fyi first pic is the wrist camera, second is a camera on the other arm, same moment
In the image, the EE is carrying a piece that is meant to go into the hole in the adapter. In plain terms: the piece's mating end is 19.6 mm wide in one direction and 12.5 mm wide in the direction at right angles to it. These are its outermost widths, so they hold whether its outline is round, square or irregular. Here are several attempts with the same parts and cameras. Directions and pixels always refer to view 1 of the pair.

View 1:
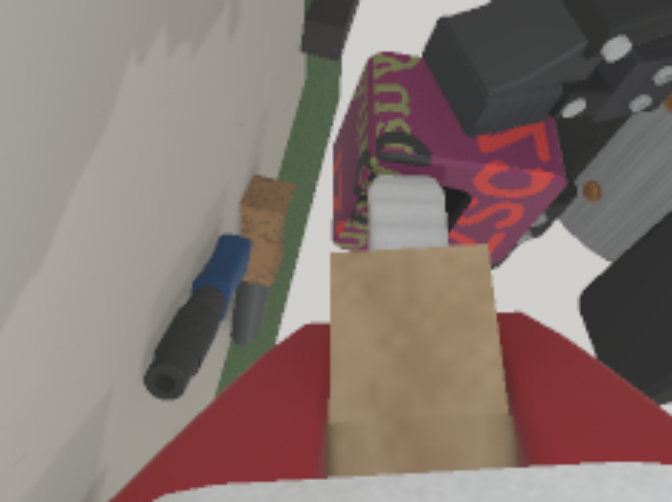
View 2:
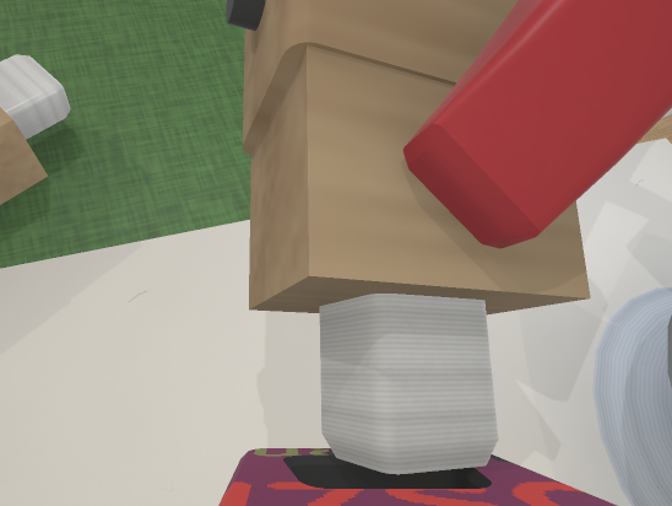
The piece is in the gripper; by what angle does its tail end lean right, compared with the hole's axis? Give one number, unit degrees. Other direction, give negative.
0

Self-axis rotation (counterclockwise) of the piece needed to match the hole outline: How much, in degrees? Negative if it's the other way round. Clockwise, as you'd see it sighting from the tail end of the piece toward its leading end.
-19

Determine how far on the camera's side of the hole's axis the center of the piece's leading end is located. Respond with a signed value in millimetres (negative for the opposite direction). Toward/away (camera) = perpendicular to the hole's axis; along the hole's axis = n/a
6

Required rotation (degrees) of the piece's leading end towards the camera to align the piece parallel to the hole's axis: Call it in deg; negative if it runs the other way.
0

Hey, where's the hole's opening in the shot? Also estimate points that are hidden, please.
(419,214)

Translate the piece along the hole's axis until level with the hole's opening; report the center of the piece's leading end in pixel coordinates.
(406,199)

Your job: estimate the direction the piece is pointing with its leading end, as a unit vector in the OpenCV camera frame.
[-0.05, -0.81, 0.58]

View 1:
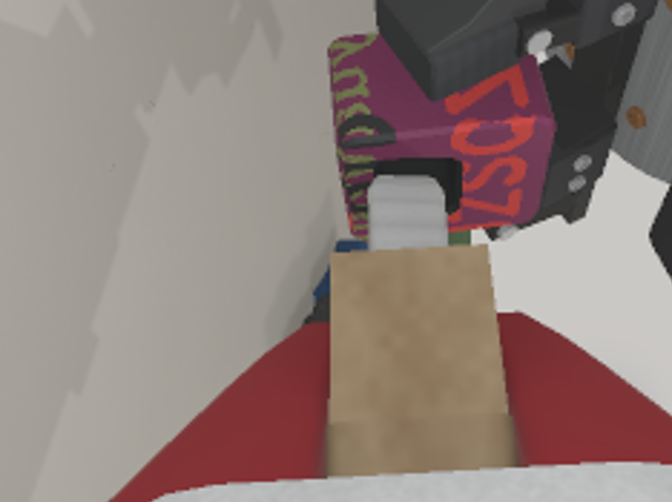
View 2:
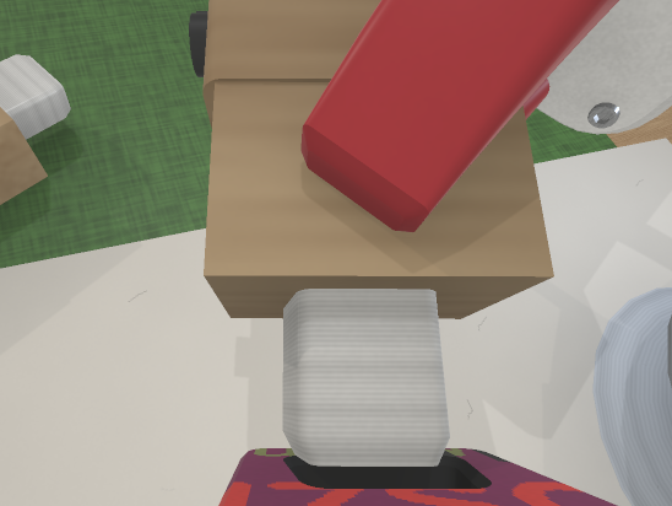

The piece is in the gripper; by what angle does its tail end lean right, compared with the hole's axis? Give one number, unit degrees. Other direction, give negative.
-4

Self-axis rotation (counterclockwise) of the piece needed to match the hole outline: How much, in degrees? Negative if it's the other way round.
0

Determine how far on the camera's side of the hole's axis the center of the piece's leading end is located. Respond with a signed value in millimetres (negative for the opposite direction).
-1

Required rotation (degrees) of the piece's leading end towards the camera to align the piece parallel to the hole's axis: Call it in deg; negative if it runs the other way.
0

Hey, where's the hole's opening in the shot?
(419,191)

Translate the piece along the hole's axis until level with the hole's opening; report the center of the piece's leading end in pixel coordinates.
(406,197)

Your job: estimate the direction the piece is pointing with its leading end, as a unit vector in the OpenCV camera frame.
[-0.05, -0.81, 0.58]

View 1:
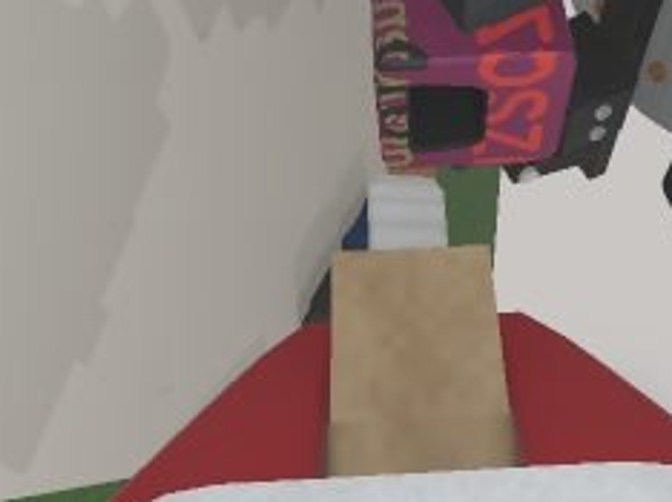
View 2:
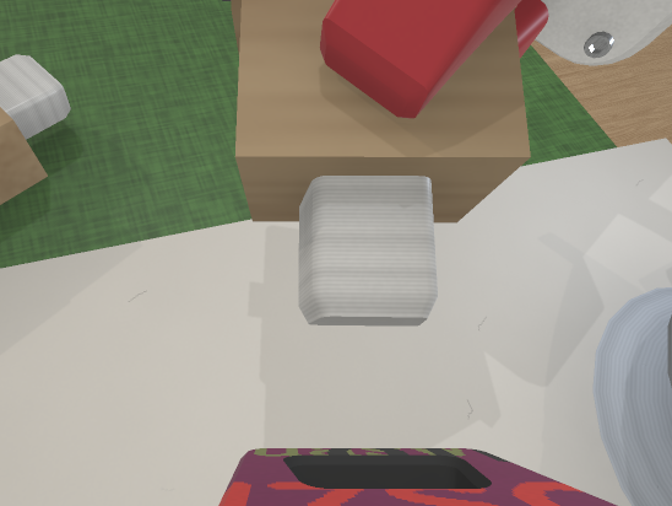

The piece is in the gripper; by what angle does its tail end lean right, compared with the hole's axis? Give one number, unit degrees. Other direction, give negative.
0

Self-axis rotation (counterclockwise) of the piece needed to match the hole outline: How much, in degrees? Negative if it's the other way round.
1

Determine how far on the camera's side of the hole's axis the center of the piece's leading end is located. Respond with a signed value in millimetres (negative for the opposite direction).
1

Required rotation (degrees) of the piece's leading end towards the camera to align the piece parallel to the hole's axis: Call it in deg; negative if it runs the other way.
1

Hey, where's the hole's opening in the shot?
(447,119)

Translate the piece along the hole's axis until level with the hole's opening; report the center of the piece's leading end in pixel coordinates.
(401,119)

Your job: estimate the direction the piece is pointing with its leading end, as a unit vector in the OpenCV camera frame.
[-0.05, -0.81, 0.58]

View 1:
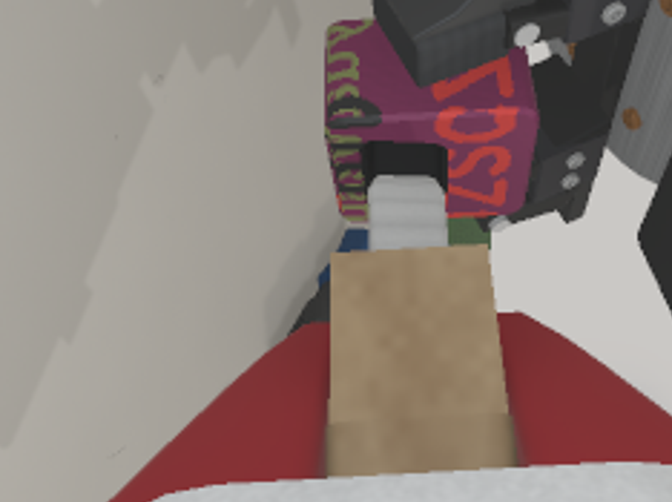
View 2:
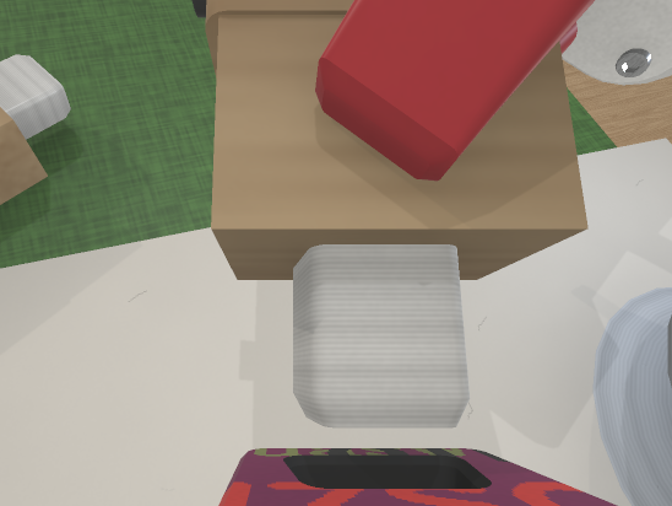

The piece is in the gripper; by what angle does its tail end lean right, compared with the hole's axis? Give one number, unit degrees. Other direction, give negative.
0

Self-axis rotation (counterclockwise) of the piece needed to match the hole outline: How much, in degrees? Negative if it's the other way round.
0

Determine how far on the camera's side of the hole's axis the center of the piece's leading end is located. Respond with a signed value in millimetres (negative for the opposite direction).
0

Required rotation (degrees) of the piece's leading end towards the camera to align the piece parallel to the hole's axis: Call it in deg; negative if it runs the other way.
0

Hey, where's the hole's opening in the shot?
(405,175)

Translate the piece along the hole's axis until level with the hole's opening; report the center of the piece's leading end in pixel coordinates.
(405,175)

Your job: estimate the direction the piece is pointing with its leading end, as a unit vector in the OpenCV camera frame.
[-0.05, -0.81, 0.58]
